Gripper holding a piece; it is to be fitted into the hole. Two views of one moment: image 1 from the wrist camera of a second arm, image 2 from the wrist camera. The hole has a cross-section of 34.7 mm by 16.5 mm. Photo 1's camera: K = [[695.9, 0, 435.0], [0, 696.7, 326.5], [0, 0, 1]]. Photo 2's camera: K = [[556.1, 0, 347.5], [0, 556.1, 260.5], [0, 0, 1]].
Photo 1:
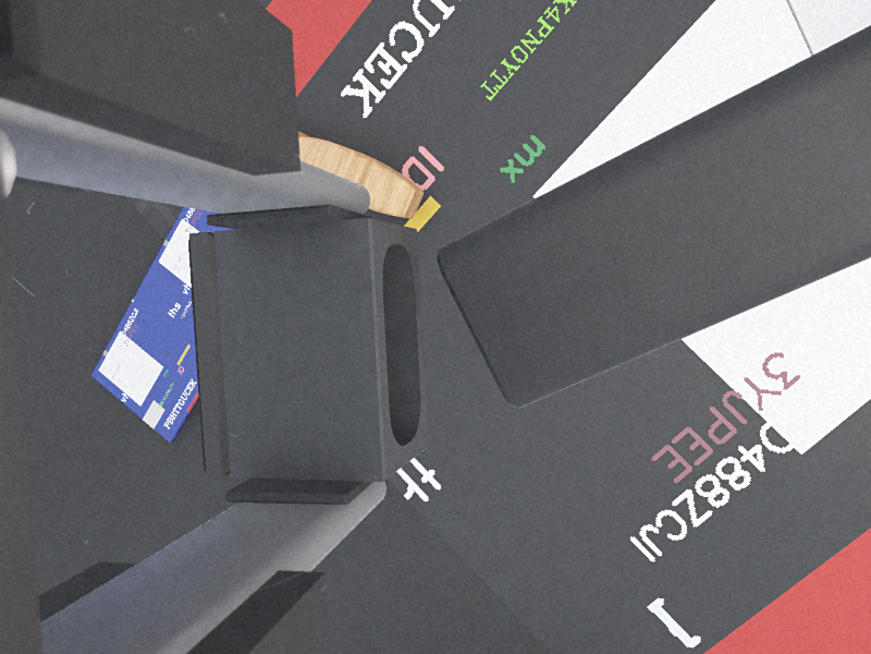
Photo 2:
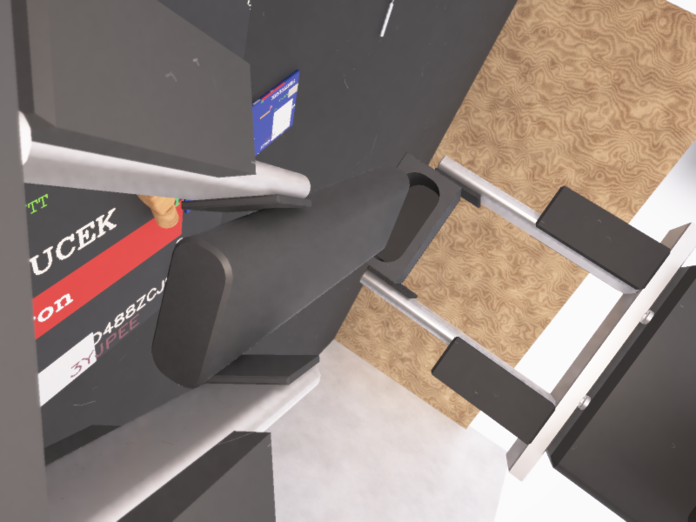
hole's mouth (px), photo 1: [402, 344]
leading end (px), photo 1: [477, 328]
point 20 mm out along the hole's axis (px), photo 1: [516, 341]
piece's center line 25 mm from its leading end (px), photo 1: [610, 266]
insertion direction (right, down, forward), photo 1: [-0.96, 0.03, 0.29]
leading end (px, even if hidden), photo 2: [381, 209]
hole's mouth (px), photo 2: [400, 217]
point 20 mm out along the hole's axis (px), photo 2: [395, 210]
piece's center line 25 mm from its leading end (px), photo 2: [352, 225]
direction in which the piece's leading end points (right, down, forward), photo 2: [0.40, -0.28, 0.87]
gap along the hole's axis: 12.1 mm
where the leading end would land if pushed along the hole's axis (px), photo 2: [385, 213]
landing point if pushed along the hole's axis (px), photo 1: [412, 330]

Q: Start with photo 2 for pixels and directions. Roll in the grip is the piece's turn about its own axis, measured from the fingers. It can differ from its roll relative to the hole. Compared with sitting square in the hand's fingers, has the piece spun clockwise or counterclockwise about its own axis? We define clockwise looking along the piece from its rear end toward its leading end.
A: clockwise

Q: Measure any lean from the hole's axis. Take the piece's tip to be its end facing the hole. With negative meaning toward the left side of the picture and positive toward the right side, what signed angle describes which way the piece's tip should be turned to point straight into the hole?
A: -13.6°

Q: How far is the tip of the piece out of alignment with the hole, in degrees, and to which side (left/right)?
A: 13.6 degrees, right

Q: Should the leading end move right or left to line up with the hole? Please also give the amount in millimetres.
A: 5.6 mm right

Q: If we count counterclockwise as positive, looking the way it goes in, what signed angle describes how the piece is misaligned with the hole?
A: 8.3°

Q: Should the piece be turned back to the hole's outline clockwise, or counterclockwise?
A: clockwise

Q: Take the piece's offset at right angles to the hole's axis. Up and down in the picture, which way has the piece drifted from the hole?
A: Up

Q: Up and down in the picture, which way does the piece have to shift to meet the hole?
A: Down

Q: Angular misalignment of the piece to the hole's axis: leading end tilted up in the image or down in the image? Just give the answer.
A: up

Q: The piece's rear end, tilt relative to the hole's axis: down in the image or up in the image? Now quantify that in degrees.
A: 17.8° down

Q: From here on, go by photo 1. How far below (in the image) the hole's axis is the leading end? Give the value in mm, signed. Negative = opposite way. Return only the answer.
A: -2.4
